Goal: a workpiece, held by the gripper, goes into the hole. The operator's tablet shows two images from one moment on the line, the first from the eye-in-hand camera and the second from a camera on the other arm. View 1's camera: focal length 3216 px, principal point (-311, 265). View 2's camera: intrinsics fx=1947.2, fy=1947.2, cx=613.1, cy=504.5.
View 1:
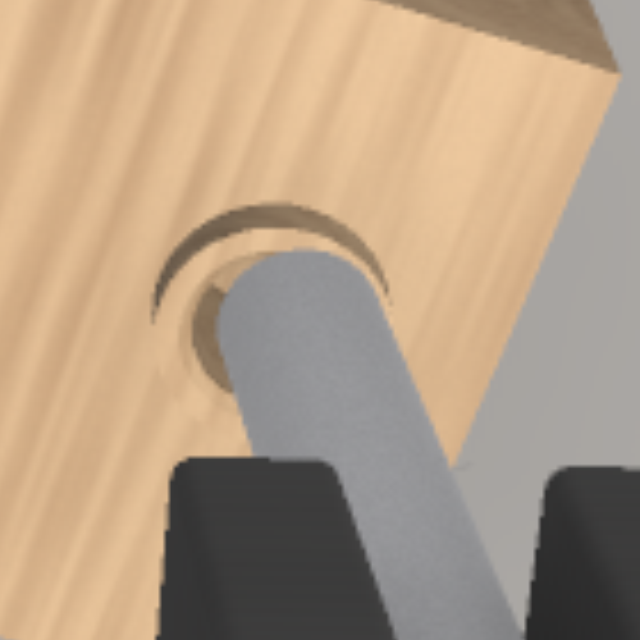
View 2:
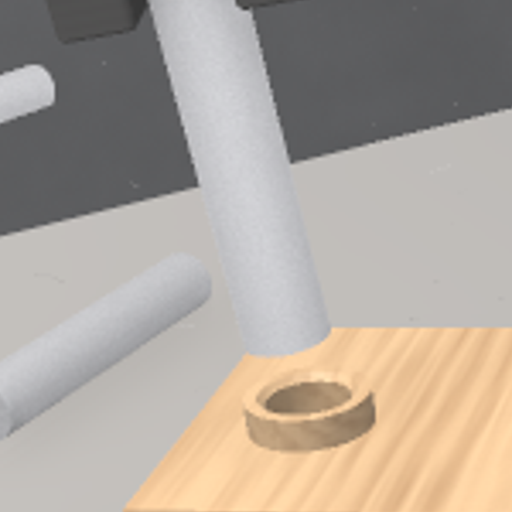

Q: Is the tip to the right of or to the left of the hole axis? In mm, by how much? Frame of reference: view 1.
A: 2 mm right
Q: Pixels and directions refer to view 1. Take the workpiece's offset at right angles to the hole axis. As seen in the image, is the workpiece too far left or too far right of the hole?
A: Too far right
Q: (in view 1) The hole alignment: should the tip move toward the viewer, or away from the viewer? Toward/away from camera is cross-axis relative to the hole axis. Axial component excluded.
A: away
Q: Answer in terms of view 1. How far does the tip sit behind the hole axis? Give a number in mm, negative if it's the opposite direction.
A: -6
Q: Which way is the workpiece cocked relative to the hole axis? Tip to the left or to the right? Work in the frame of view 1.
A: left
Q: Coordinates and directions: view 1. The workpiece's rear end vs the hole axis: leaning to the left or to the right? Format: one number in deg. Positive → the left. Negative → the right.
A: -5.6
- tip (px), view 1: (299, 324)
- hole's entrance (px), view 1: (273, 337)
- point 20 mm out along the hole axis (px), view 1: (285, 449)
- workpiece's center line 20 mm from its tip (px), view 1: (342, 443)
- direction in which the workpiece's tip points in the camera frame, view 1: [0.02, -0.40, 0.92]
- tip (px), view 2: (288, 338)
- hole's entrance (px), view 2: (307, 393)
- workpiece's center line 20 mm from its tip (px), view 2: (252, 205)
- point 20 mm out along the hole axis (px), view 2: (288, 264)
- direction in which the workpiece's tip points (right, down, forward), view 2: [0.16, 0.87, 0.47]
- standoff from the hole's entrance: 11 mm
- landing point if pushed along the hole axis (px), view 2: (299, 411)
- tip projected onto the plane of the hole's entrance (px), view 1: (291, 264)
